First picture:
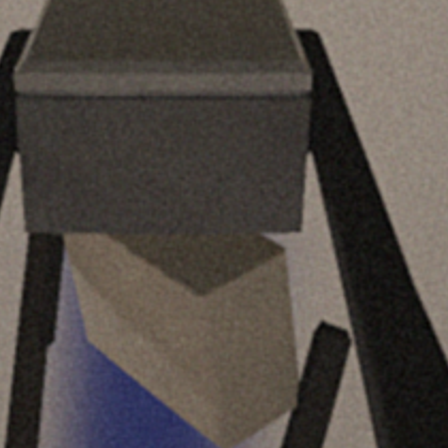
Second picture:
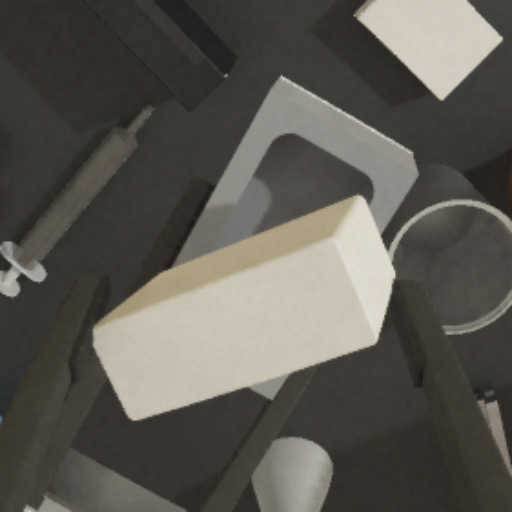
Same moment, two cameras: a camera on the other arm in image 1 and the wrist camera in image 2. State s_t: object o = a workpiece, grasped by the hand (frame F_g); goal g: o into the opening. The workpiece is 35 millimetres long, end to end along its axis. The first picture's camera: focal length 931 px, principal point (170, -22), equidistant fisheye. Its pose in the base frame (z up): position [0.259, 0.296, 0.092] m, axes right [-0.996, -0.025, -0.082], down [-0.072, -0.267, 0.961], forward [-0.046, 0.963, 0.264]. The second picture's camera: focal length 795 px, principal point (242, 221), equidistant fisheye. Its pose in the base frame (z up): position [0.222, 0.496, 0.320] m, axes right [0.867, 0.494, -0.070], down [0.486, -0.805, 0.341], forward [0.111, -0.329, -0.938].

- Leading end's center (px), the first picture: (160, 221)
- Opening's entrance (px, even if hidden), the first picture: (164, 131)
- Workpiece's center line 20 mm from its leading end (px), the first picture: (177, 312)
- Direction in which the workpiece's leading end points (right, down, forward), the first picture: [-0.14, -0.95, -0.27]
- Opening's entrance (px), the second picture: (271, 255)
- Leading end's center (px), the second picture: (273, 276)
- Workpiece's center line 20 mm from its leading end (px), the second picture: (247, 308)
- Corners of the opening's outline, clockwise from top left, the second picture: (281, 124), (382, 183), (263, 371), (170, 320)
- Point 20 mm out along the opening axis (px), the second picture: (261, 289)
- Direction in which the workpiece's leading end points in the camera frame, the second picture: [0.26, -0.22, 0.94]
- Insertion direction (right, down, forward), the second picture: [0.14, -0.30, 0.94]
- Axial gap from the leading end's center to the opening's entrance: 19.1 mm
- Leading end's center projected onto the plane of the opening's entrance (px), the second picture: (282, 245)
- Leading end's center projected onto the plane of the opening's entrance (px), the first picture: (160, 122)
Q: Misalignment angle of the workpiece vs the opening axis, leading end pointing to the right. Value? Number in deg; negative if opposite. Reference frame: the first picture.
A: -8
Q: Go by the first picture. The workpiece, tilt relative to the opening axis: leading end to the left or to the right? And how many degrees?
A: Left, 8°
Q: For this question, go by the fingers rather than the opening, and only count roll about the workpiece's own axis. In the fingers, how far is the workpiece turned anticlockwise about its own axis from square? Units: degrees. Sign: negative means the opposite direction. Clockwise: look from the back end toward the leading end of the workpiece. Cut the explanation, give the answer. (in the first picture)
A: 25
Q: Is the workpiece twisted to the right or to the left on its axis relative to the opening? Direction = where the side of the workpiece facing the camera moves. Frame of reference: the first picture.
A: Right
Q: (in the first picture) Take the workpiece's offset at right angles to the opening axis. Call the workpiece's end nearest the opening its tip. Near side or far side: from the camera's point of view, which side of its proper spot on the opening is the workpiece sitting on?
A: Far side
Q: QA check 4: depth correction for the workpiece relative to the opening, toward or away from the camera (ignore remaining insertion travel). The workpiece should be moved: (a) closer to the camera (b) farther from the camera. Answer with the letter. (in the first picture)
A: a
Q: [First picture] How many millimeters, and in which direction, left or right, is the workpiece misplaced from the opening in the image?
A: 0.7 mm, left
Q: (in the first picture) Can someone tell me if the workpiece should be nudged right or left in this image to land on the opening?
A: It should be nudged right.
